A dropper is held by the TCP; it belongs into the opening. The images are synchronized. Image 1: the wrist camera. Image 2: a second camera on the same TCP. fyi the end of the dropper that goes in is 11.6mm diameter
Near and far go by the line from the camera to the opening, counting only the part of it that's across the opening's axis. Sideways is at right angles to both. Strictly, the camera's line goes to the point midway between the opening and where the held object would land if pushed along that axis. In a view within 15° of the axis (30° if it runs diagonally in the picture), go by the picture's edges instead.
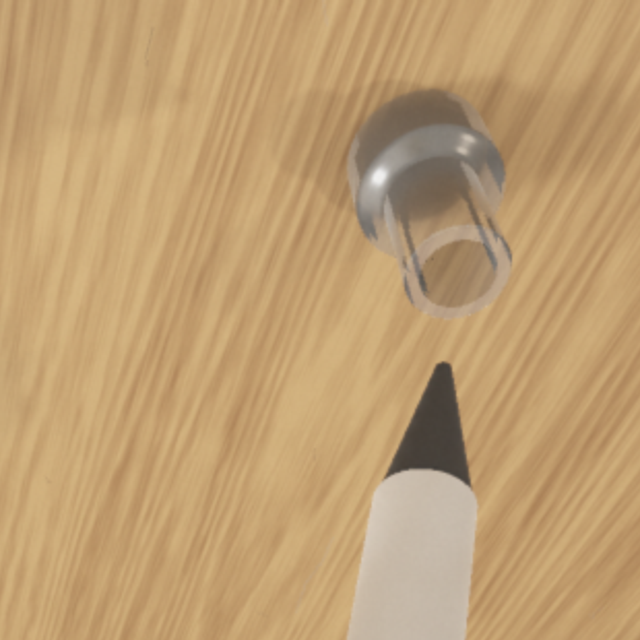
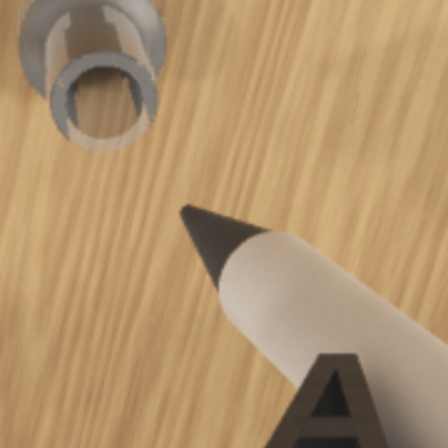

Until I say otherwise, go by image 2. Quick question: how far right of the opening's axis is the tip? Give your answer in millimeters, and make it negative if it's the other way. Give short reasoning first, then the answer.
Tip at [187, 212], opening at [104, 102]
Gap along the axis ≈ 34.8 mm
Pushed straight in, it lands at [159, 122]
Its miss has a component of 48.1 px right
Scale that way ≈ 6.15 px/mm
Offset = 48.1 / 6.15 = 7.8 mm
Final answer: +7.8

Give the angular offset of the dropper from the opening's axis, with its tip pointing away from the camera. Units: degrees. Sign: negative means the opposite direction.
+4

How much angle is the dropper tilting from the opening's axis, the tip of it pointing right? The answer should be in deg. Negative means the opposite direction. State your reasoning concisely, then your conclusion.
Tip at [187, 212]
50 mm back along its center line: [363, 363]
If it were straight, that would be at [254, 427]
The difference has a component of 121.5 px right
At about 10.16 px/mm, that's 121.5 / 10.16 = 12.0 mm
Its tail end leans asin(12.0 / 50) = 14° that way, so its tip points left
Final answer: -14

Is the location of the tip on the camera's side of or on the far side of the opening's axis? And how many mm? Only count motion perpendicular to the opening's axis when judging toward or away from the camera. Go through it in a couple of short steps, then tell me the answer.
Image 2: tip at [187, 212], opening at [104, 102]
Image 1: tip at [443, 368], opening at [457, 274]
Let g be the gap along the axis, d the offset away from image 2's camera, and s the offset to the right in image 2
s ≈ 7.8 mm
In image 2 it looks 17.0 mm out along the axis: 0.35 g + 0.94 d - 0.05 s = 17.0
In image 1 it looks 11.6 mm out along the axis: 0.52 g - 0.82 d - 0.23 s = 11.6
Solving: g = 34.6 mm, d = 5.6 mm
Final answer: 5.6 mm to the far side
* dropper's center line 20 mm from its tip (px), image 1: [429, 464]
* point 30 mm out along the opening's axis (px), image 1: [493, 374]
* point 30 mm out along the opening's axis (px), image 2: [119, 175]
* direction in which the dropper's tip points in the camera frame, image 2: [-0.29, -0.25, 0.92]
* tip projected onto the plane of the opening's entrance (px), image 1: [408, 252]
